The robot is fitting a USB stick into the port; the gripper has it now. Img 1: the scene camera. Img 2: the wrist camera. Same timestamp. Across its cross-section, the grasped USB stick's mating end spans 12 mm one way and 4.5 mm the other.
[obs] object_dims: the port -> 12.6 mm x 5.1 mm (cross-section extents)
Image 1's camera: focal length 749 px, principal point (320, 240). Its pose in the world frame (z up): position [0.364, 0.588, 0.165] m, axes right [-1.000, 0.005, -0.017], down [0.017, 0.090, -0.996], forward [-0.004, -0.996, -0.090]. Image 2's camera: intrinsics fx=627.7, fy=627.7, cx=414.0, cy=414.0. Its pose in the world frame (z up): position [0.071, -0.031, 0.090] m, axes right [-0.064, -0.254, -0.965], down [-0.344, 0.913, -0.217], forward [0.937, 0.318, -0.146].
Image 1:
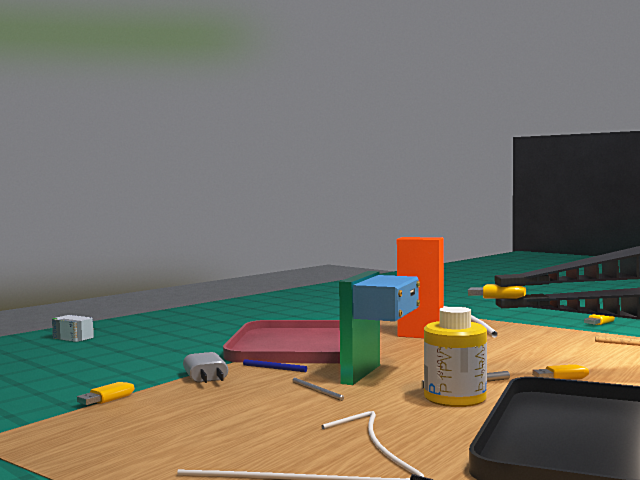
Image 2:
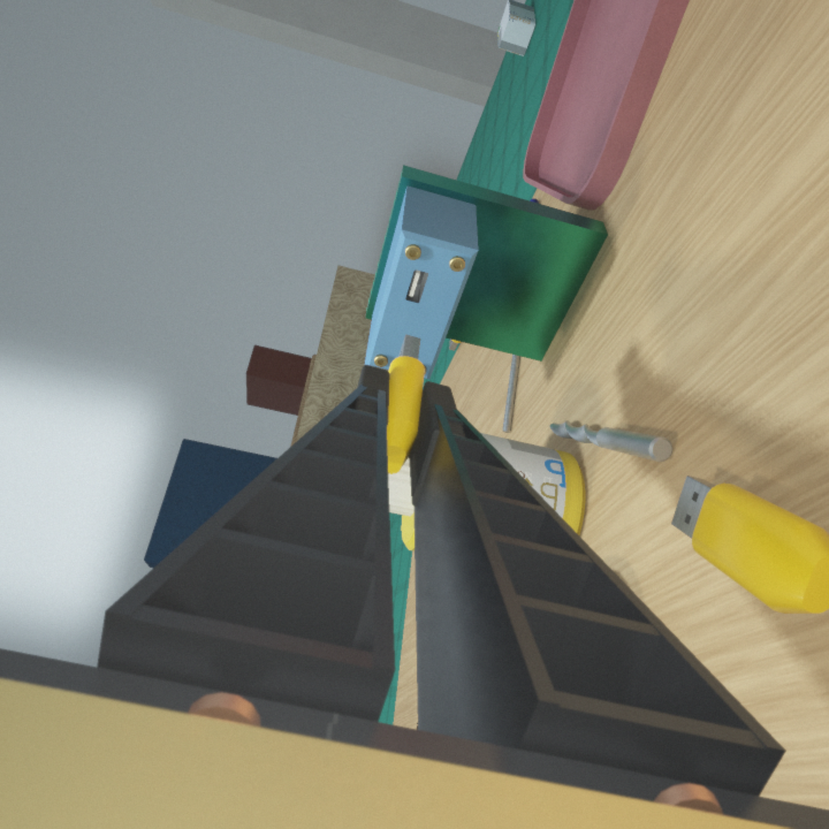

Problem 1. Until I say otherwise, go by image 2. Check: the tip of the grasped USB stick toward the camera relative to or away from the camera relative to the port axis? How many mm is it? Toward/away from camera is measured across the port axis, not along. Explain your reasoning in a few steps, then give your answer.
Image 2: tip at (408, 352), port at (416, 286)
Image 1: tip at (469, 291), port at (412, 292)
Let g be the gap along the axis, d the offset away from image 2's camera, and s the offset to the right in image 2
s ≈ -1.1 mm
In image 2 it looks 18.4 mm out along the axis: 0.53 g + 0.85 d = 18.4
In image 1 it looks 43.9 mm out along the axis: 0.96 g - 0.27 d + 0.1 s = 43.9
Solving: g = 44.2 mm, d = -5.9 mm
=> toward, 5.9 mm
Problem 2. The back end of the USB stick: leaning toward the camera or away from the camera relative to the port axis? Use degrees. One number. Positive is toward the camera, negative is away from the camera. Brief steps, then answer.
If it were straight, the USB stick would be seen about 38° from end-on
It's seen about 38° from end-on
Its back end leans 38 - 38 = 0°
=> 0
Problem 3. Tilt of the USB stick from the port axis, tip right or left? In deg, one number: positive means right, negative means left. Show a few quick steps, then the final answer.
Tip at (408, 352)
30 mm back along its center line: (396, 424)
If it were straight, that would be at (401, 425)
The difference has a component of 4.9 px left
At about 3.99 px/mm, that's 4.9 / 3.99 = 1.2 mm
Its back end leans asin(1.2 / 30) = 2° that way, so its tip points right
=> 2
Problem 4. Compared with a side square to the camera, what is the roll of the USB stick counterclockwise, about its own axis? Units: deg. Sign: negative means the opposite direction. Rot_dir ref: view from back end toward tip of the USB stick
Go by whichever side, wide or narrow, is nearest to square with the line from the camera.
-8
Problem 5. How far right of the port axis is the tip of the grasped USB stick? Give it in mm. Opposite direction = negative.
-1.1
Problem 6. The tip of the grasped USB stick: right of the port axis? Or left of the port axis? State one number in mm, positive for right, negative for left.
-1.1
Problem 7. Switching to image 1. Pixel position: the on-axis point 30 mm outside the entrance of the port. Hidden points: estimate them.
(449, 294)
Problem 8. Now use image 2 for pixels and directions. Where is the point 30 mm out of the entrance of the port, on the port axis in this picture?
(412, 339)
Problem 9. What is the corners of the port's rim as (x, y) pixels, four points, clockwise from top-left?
(414, 269), (429, 273), (419, 303), (405, 299)
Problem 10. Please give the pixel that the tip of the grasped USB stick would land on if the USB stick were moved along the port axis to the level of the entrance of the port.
(414, 271)
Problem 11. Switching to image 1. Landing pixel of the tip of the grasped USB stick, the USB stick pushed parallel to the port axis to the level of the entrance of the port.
(414, 288)
